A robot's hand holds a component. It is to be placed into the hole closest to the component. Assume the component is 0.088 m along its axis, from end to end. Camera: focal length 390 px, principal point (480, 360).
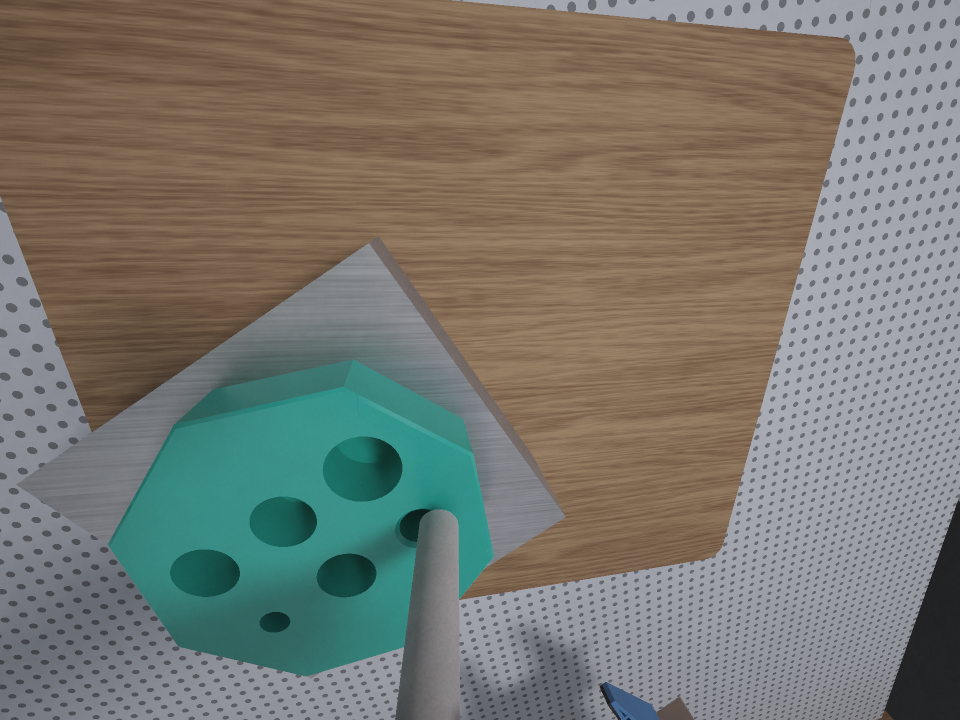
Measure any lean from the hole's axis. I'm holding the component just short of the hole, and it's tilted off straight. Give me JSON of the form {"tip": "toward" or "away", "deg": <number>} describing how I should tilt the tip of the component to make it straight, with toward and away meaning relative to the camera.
{"tip": "toward", "deg": 3}
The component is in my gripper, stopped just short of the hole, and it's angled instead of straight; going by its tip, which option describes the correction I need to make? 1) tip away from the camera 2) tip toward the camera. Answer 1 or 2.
2
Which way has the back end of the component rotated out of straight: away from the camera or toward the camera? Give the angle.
Toward the camera, 3°
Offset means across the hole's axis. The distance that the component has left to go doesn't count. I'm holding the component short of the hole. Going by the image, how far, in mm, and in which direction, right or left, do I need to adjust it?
8.0 mm, left
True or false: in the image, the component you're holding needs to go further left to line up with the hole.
True
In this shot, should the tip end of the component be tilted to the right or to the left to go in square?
It should be tilted to the left.
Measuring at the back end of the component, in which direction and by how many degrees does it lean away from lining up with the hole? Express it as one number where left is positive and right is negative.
+7°
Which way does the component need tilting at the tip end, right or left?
Left
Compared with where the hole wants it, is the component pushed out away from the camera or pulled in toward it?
Pulled in
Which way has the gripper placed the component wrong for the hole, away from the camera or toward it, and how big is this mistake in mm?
Toward the camera, 5.0 mm.
